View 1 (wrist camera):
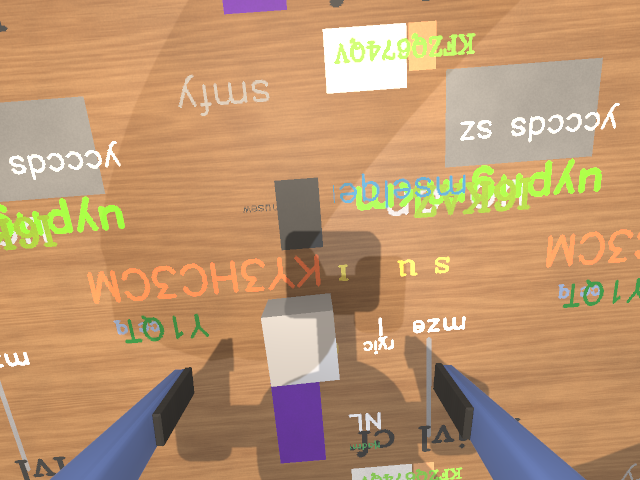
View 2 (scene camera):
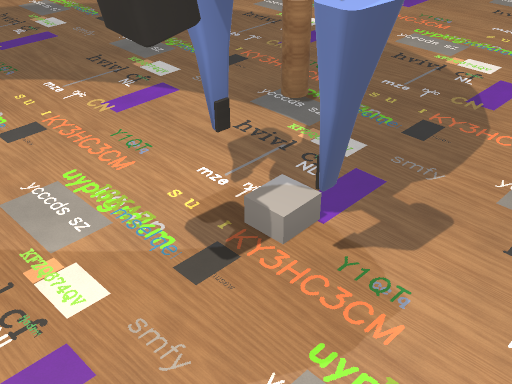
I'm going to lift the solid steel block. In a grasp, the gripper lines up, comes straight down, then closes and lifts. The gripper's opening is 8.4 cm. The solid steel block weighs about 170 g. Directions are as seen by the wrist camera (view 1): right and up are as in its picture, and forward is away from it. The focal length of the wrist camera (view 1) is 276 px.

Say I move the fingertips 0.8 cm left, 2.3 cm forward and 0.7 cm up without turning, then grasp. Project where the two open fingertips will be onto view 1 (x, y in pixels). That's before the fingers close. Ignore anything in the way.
(200, 337) and (393, 334)

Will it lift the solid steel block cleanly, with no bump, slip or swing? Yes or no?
No

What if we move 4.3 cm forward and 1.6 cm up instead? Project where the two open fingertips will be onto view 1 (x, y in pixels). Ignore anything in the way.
(232, 303) and (398, 302)

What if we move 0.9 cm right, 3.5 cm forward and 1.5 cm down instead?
(246, 373) and (422, 370)
